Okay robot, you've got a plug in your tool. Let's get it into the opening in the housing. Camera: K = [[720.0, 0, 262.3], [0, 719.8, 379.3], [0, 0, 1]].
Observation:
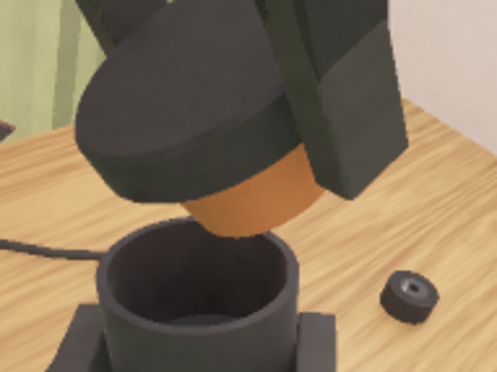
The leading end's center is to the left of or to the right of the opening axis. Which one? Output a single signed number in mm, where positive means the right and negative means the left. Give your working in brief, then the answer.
Leading end at (267, 176), opening at (198, 269)
Gap along the axis ≈ 15.2 mm
Pushed straight in, it lands at (266, 251)
Its miss has a component of 69.3 px to the right
Scale that way ≈ 5.44 px/mm
Offset = 69.3 / 5.44 = 12.7 mm
=> +12.7
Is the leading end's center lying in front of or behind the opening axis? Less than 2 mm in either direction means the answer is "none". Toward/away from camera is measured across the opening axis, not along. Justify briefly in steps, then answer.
Leading end at (267, 176), opening at (198, 269)
Gap along the axis ≈ 15.2 mm
Pushed straight in, it lands at (266, 251)
Its miss has a component of 16.4 px away from the viewer
Scale that way ≈ 3.11 px/mm
Offset = 16.4 / 3.11 = 5.3 mm
=> Behind
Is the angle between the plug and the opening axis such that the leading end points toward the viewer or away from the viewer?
Away
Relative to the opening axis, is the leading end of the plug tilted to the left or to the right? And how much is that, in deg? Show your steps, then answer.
Leading end at (267, 176)
20 mm back along its center line: (212, 77)
If it were straight, that would be at (268, 56)
The difference has a component of 56.8 px to the left
At about 6.55 px/mm, that's 56.8 / 6.55 = 8.7 mm
Its back end leans asin(8.7 / 20) = 26° that way, so its leading end points to the right
=> 26 deg right
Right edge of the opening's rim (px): (288, 266)
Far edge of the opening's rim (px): (199, 220)
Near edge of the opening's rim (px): (196, 326)
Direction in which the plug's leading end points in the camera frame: [0.42, 0.54, 0.72]
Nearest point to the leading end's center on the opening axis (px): (192, 193)
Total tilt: 27 deg
